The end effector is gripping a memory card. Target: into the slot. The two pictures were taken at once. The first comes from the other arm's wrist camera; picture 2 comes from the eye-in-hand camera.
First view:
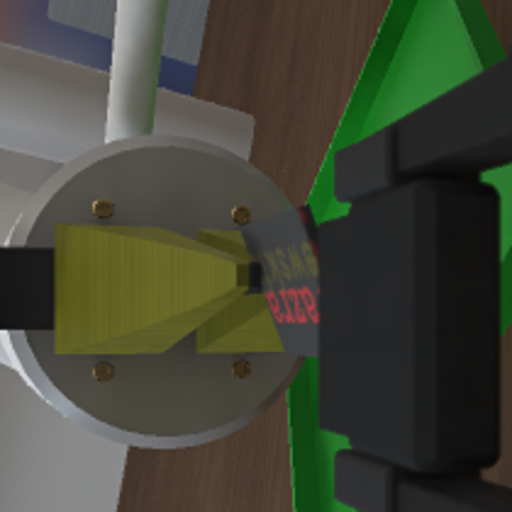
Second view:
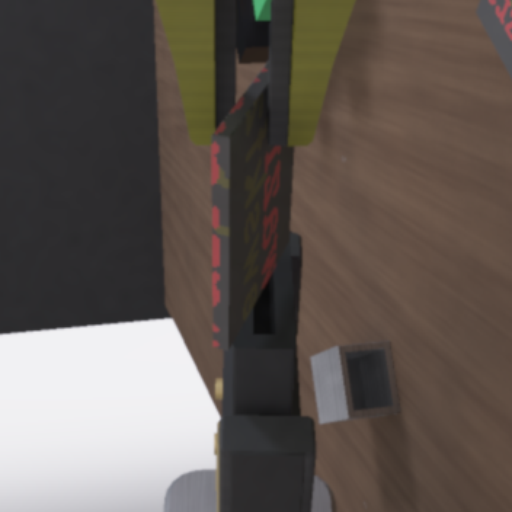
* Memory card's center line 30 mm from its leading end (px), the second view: [258, 99]
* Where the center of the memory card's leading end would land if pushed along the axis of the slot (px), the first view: [335, 281]
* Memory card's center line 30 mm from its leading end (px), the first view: [270, 289]
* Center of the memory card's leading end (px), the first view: [330, 282]
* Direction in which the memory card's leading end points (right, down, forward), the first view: [0.41, 0.00, -0.91]
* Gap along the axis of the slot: 2 mm
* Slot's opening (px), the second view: [263, 273]

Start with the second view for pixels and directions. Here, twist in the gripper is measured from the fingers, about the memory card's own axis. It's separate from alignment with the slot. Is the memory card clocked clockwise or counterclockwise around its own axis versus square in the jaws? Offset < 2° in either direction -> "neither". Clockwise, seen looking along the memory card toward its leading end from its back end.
Clockwise
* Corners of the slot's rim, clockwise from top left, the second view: [252, 220], [271, 221], [275, 334], [253, 334]
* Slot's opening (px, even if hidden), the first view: [344, 325]

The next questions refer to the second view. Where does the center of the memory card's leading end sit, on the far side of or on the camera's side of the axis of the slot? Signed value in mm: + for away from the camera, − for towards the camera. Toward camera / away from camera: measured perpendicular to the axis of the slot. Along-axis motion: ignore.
-7

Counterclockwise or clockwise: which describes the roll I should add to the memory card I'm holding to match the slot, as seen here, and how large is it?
Counterclockwise, 21°.

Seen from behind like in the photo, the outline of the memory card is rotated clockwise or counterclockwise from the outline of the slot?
clockwise
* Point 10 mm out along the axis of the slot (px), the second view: [264, 217]
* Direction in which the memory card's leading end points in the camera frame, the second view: [0.00, 0.78, 0.62]
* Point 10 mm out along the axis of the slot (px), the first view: [321, 325]

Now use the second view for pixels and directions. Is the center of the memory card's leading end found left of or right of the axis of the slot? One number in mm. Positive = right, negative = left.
-1

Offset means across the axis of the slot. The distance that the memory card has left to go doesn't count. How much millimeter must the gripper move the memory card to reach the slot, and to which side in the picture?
1 mm to the right
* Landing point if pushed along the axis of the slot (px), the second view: [253, 304]
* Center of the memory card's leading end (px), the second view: [253, 291]
